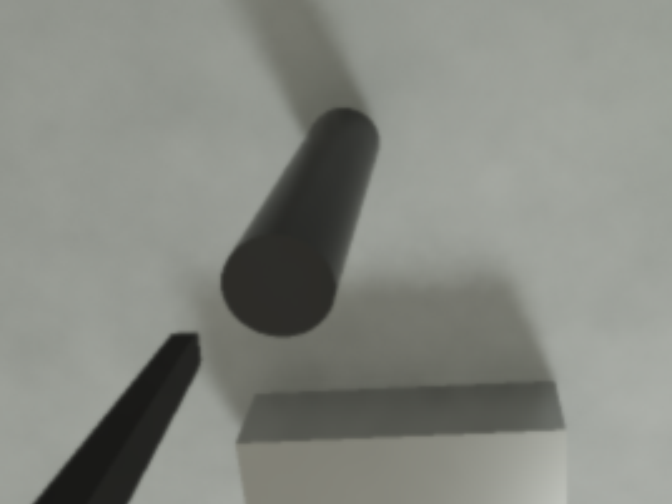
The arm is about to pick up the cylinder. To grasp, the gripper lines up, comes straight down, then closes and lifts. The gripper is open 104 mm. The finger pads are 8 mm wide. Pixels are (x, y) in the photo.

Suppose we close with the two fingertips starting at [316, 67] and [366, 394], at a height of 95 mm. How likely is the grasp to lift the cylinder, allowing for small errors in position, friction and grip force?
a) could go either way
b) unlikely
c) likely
b
